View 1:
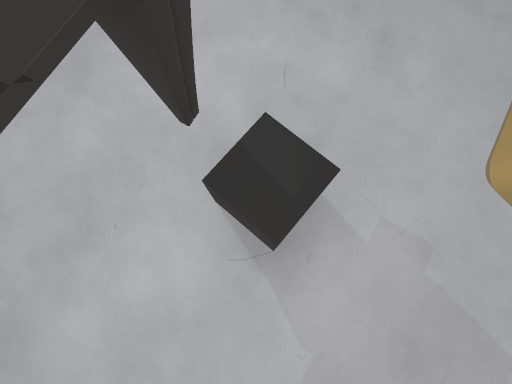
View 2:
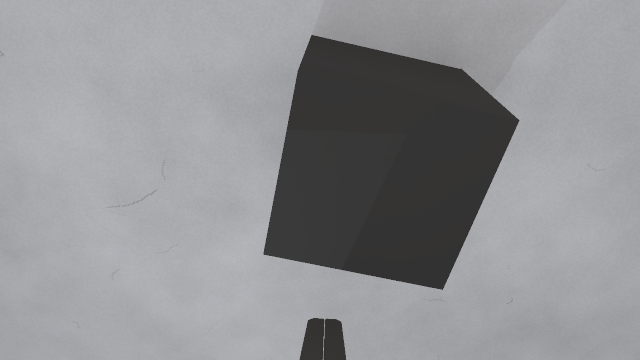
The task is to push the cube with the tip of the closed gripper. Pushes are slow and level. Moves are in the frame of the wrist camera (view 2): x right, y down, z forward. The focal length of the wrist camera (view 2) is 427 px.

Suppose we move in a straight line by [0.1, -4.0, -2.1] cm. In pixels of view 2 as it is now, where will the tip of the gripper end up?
[329, 213]

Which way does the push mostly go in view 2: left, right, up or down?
up

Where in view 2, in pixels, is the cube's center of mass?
[372, 152]

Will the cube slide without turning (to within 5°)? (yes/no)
no

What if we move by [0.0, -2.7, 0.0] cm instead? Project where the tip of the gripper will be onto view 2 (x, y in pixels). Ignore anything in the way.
[324, 247]

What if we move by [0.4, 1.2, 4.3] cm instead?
[332, 318]
